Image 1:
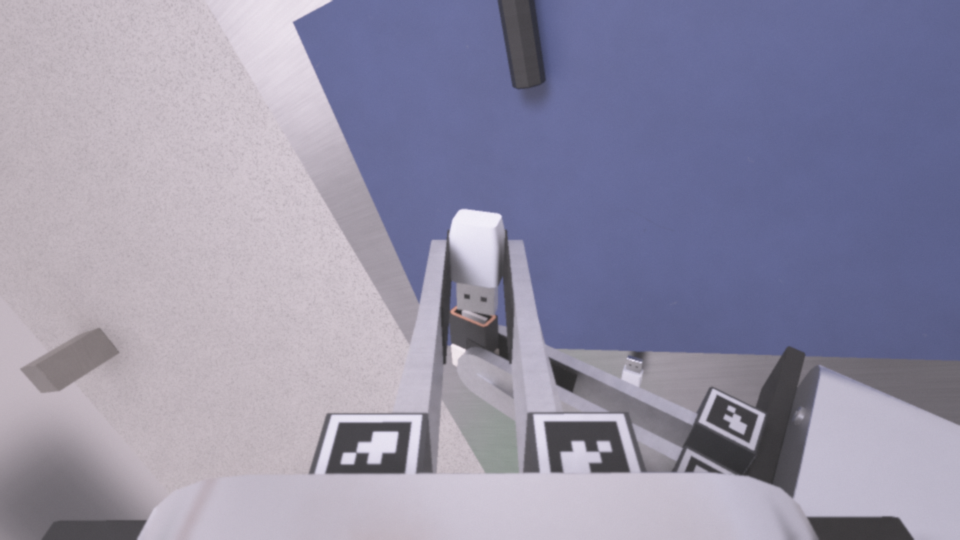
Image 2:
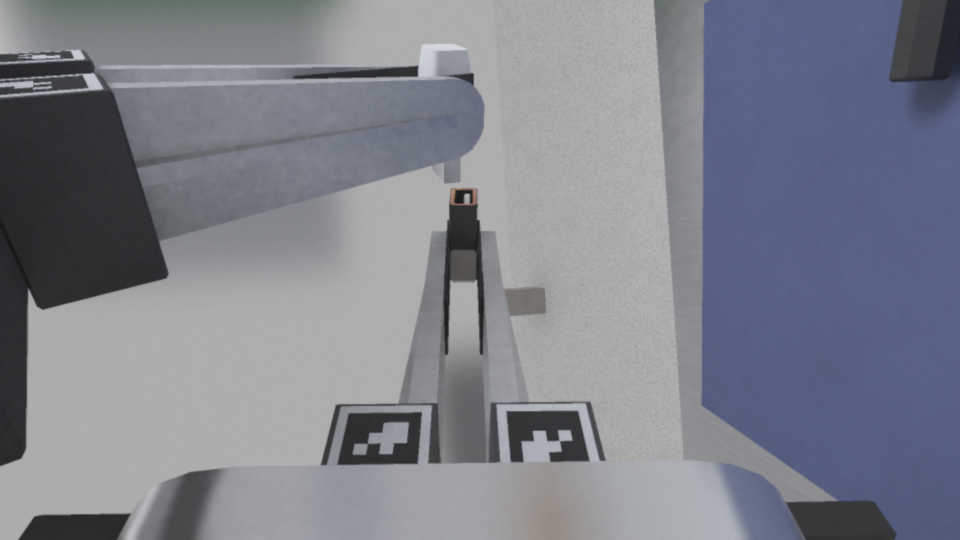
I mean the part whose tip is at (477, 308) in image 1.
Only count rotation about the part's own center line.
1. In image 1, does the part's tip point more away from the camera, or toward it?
away
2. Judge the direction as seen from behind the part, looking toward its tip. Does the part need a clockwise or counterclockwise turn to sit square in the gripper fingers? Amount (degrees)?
16° counterclockwise
